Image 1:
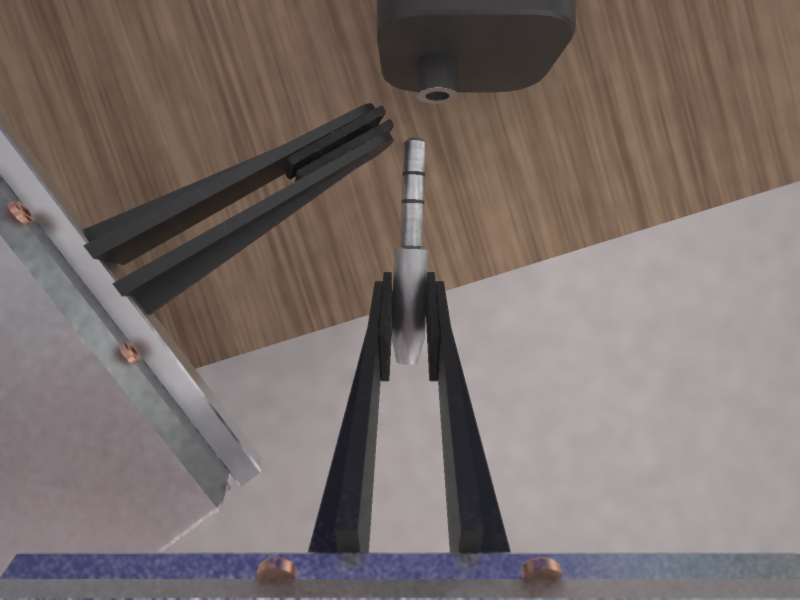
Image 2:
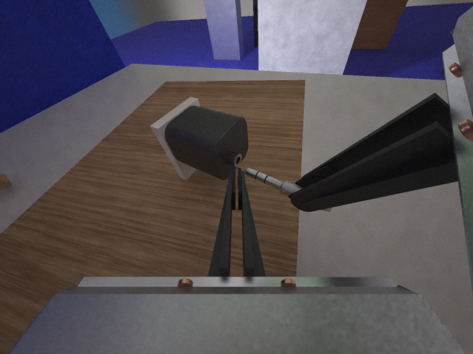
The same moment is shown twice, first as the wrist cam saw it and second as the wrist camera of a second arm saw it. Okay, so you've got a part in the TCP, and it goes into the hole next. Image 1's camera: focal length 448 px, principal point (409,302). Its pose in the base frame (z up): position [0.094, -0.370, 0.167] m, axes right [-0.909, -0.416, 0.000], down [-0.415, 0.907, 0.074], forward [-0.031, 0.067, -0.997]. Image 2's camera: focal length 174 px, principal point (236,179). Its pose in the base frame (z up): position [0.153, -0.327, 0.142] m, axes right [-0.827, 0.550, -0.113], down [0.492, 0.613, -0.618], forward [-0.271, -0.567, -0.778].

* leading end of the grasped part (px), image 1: (415,139)
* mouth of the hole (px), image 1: (437,96)
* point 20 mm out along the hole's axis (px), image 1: (437,171)
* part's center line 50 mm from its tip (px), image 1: (408,320)
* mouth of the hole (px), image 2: (238,160)
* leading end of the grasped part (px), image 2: (246,171)
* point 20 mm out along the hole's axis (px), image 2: (260,168)
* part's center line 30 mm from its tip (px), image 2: (283,186)
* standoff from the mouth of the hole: 11.3 mm
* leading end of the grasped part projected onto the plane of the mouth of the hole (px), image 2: (234,166)
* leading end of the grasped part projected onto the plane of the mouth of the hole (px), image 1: (415,97)
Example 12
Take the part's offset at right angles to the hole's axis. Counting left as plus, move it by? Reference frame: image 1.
-6.1 mm
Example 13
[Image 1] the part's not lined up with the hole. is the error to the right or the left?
to the left
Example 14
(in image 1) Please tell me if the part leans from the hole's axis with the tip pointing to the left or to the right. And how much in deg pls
right, 2°
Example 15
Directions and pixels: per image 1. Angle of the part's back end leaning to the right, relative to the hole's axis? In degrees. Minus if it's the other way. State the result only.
-2
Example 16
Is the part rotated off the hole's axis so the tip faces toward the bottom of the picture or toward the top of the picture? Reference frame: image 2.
up
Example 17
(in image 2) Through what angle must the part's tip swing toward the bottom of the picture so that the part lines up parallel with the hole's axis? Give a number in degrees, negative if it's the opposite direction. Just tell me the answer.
2
